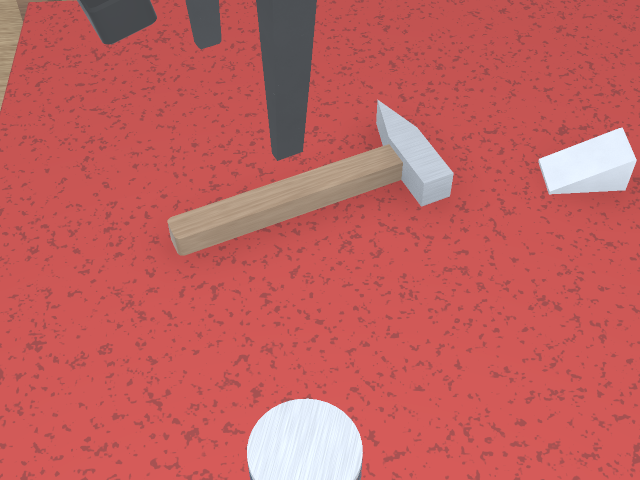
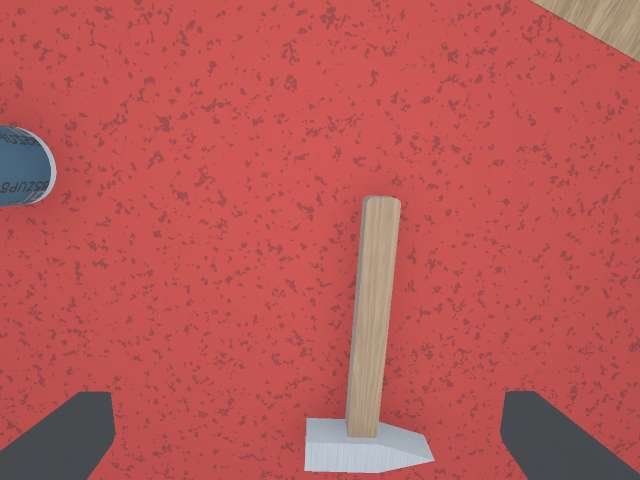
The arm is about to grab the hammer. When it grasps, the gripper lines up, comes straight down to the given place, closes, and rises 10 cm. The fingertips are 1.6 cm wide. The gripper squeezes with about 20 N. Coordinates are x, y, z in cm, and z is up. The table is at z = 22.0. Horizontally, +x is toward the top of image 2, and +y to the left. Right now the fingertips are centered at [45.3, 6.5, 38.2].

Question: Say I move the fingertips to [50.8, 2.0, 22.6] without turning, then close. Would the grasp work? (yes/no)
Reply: no

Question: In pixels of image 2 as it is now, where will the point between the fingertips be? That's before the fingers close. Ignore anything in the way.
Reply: [376, 186]
